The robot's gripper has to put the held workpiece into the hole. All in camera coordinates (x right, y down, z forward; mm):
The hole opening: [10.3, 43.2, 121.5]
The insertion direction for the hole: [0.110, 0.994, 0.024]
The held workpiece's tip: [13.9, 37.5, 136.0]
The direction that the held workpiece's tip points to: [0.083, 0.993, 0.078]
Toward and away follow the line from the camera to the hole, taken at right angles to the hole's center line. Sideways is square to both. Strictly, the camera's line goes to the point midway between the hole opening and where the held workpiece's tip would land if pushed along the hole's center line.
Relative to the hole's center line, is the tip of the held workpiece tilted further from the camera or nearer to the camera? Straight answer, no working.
further
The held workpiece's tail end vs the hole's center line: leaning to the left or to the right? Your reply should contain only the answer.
right
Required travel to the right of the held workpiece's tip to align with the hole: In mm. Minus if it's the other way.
-3.3
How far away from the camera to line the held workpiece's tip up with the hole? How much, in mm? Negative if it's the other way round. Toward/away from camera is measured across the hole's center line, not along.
-14.8
